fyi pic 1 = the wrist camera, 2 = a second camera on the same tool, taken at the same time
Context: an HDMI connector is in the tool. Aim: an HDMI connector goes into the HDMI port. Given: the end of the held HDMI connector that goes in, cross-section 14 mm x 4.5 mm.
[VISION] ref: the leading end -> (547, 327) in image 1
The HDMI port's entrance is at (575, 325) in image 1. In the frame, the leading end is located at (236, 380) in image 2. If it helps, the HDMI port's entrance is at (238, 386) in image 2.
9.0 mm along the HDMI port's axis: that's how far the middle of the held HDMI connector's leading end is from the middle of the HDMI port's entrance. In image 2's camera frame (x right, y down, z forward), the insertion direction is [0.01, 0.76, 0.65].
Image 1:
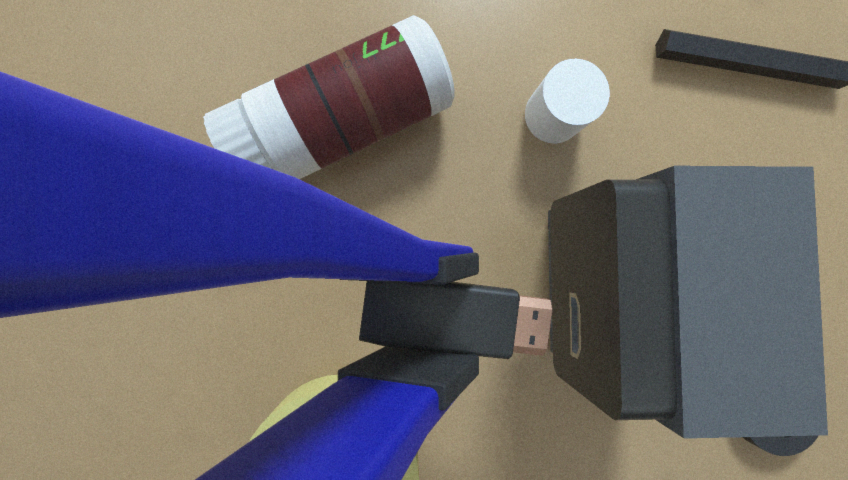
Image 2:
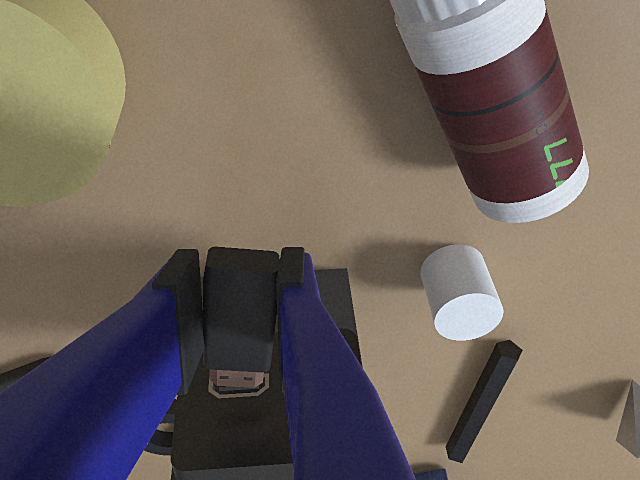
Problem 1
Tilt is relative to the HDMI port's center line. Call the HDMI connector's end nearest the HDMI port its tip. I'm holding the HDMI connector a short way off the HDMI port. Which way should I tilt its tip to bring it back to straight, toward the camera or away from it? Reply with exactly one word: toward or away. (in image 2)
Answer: toward
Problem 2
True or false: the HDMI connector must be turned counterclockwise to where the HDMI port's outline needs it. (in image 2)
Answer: True
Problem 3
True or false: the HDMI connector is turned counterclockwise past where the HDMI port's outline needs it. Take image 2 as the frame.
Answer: False
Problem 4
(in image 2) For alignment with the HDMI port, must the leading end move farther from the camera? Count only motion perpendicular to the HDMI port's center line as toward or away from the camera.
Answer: yes
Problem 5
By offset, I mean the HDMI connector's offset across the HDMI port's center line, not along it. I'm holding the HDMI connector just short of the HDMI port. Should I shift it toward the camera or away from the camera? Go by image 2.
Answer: I should shift it away from the camera.
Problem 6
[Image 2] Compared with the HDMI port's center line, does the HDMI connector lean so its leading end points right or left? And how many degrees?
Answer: 7 degrees left
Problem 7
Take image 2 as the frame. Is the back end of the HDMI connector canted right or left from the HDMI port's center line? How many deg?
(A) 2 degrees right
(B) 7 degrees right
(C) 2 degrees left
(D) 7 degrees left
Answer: B
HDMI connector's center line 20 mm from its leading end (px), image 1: (469, 318)
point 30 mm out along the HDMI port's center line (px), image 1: (461, 326)
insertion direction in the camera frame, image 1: [1.00, 0.00, 0.05]
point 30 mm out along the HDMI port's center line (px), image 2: (227, 313)
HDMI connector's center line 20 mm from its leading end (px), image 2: (239, 333)
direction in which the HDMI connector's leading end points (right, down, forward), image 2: [-0.12, 0.71, 0.69]
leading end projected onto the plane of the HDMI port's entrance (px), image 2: (239, 400)
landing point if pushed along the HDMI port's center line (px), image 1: (582, 327)
